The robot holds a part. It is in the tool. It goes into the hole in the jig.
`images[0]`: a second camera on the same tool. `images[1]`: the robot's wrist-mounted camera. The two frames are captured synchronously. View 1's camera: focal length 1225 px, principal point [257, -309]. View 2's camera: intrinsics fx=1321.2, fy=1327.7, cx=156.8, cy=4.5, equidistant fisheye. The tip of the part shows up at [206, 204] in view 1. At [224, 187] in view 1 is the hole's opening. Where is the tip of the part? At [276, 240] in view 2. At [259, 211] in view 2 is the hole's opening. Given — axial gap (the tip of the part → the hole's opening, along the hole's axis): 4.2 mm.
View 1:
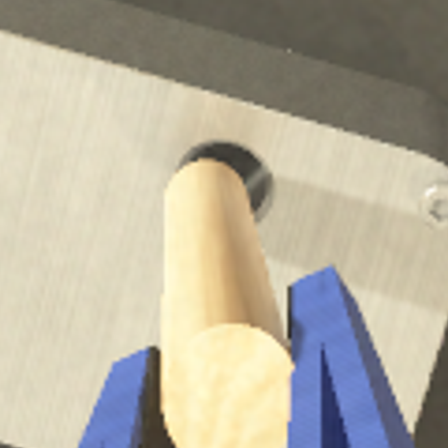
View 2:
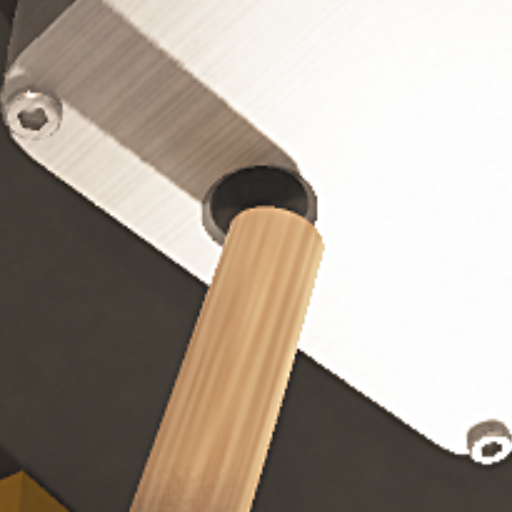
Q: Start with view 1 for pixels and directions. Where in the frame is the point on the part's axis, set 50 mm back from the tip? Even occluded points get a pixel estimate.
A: [223, 339]
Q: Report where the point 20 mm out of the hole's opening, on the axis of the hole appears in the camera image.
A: [203, 278]
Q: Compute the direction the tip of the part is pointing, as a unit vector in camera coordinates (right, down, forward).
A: [-0.07, 0.16, 0.98]
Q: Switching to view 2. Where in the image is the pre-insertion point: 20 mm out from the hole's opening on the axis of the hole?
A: [271, 331]
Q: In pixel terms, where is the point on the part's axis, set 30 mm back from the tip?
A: [205, 463]
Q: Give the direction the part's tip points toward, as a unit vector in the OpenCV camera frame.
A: [0.29, -0.63, 0.72]
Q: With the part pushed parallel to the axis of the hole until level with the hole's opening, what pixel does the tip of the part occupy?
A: [274, 217]
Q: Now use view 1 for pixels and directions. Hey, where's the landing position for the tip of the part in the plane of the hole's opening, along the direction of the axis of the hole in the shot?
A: [210, 187]
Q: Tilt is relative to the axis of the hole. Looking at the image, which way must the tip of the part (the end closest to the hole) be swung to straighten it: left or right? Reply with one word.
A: right
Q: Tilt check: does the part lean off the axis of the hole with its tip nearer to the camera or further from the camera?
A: further
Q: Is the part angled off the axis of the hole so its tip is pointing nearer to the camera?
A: no
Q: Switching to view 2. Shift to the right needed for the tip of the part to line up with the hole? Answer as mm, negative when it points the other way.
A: -1.6
